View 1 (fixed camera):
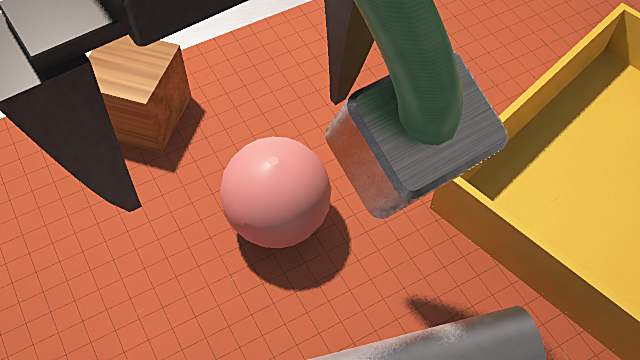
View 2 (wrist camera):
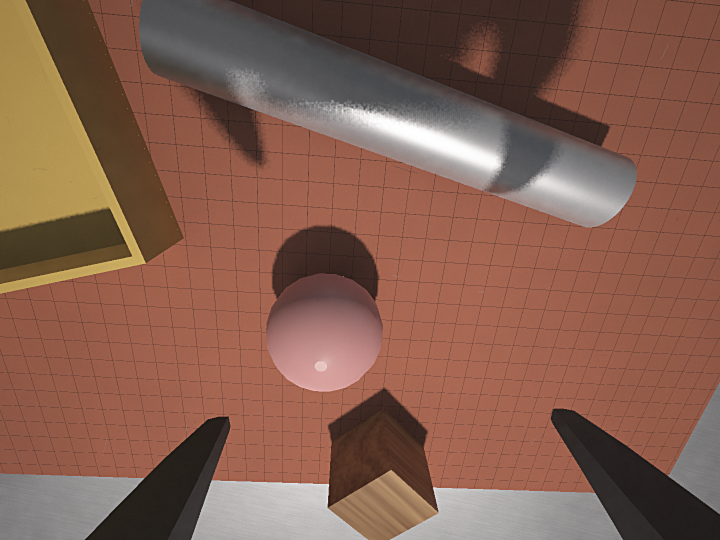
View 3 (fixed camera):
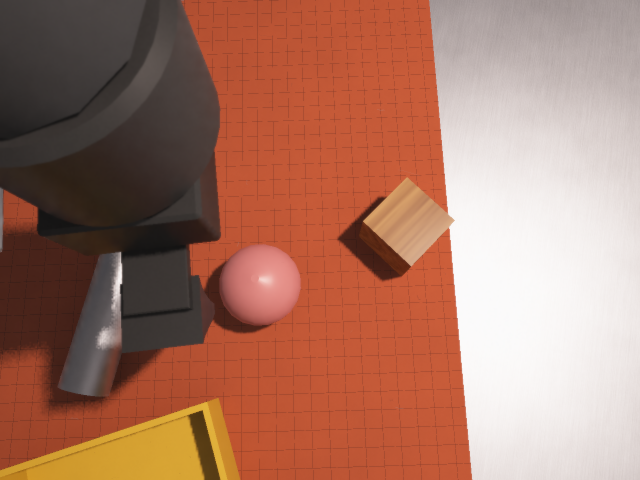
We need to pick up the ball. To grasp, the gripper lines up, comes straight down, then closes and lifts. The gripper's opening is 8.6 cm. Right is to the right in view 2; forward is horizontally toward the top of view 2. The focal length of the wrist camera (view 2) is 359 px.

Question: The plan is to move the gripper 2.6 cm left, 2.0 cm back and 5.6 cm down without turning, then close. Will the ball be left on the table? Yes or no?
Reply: Yes

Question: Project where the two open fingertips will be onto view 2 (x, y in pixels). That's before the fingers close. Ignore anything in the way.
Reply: [215, 360] and [415, 356]

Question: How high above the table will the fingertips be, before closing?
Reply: 4.8 cm

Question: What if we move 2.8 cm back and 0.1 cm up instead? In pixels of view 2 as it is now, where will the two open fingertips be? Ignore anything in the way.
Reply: [241, 498] and [534, 490]

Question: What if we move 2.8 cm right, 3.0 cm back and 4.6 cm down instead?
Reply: [341, 392] and [546, 387]
